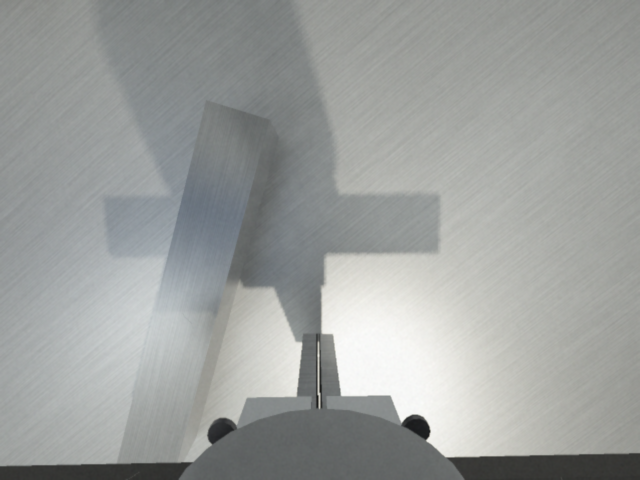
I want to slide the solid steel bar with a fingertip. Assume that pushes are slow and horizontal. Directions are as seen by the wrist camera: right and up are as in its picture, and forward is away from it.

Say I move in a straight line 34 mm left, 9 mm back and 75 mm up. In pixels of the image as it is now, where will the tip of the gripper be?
(221, 160)

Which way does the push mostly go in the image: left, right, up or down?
up

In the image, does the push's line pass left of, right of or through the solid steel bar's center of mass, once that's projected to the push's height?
Right of it

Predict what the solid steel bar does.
It slides, and turns counterclockwise by about 15° (seen from above).
